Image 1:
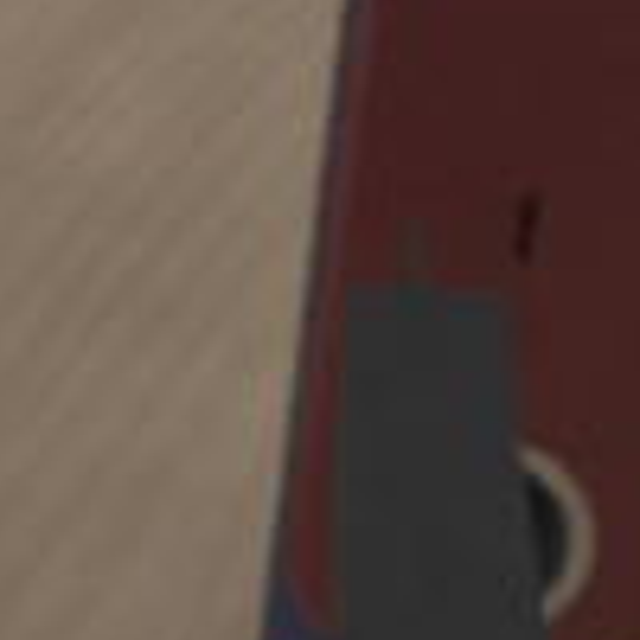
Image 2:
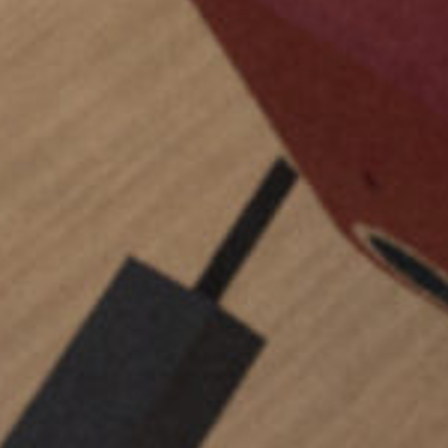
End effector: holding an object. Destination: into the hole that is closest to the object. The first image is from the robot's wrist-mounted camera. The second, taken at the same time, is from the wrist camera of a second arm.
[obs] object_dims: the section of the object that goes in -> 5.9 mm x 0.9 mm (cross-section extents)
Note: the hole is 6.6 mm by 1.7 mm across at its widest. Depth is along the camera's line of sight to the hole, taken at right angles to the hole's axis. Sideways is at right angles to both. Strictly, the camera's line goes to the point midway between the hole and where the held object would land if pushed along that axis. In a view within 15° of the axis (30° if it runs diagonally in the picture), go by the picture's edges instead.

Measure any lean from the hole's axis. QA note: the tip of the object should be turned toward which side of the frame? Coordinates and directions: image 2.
Right
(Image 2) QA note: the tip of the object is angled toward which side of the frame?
Left
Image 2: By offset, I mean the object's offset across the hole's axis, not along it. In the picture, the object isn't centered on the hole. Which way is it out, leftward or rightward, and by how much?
Leftward, 8 mm
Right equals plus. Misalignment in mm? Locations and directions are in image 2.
-8 mm
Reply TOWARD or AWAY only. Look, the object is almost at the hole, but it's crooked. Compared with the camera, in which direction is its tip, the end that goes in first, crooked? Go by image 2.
TOWARD
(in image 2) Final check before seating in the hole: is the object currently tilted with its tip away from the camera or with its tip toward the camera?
It is tilted with its tip 2.1° toward the camera.
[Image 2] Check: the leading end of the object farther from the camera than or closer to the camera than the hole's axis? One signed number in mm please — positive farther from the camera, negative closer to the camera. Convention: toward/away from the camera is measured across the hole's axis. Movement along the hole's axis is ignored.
6
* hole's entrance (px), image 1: [525, 228]
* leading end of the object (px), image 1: [407, 247]
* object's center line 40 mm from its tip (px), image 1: [430, 596]
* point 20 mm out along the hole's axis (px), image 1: [533, 356]
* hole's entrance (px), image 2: [370, 181]
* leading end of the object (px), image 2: [288, 163]
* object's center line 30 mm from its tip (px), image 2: [122, 417]
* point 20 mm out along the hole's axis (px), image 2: [247, 341]
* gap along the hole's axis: 3 mm
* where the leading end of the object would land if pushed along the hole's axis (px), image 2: [303, 143]
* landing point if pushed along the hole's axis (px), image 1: [408, 231]
